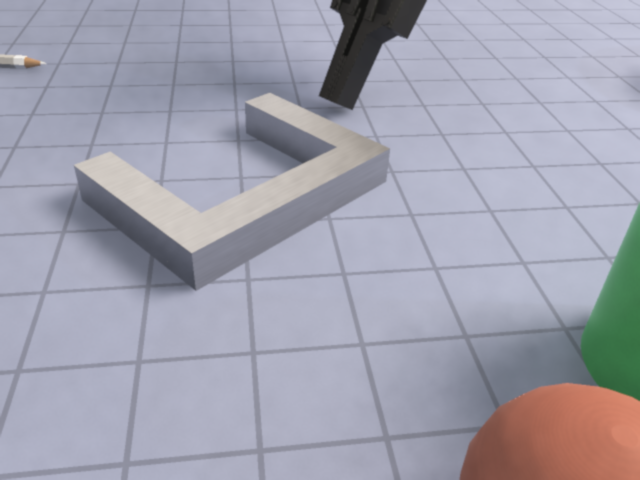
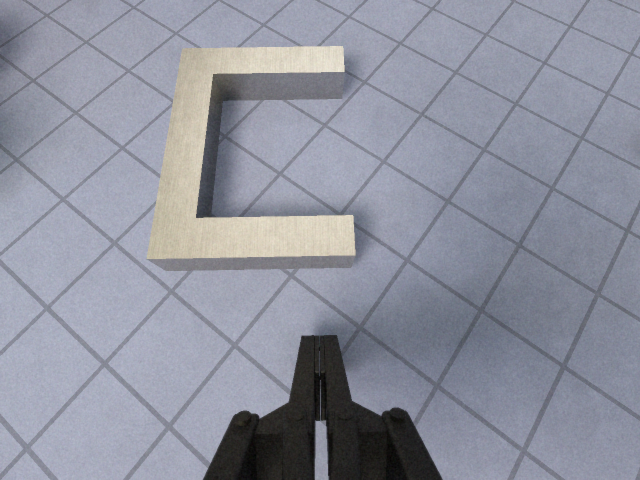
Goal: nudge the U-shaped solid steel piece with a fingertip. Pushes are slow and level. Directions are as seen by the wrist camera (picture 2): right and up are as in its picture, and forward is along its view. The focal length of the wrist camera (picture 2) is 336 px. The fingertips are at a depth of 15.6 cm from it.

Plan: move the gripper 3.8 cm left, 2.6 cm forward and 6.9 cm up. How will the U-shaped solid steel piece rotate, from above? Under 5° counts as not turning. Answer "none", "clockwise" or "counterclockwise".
none

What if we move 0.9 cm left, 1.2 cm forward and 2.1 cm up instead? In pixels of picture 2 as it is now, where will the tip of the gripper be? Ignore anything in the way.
(301, 304)

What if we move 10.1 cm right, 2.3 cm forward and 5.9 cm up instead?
(510, 230)
